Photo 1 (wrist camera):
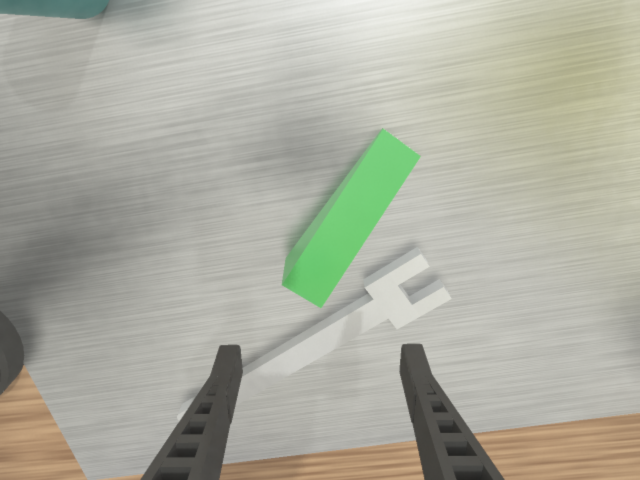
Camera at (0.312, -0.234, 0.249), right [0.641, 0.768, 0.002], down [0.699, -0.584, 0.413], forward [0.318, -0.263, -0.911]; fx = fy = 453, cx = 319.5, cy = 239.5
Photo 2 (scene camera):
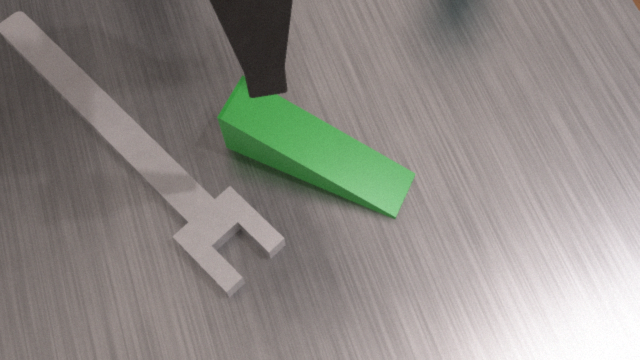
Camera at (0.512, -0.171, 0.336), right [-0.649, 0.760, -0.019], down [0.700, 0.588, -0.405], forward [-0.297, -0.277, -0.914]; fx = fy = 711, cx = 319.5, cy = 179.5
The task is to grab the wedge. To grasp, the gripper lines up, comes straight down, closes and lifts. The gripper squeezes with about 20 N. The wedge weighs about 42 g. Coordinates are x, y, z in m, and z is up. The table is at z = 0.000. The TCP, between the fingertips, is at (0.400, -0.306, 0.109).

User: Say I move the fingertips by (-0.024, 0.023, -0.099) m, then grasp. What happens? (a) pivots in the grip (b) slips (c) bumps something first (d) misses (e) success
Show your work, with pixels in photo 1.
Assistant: Open fingertips: (270, 194) and (380, 194)
Their height above the table: 0.010 m
Way in: a finger hits the wedge at (381, 207).
Answer: c
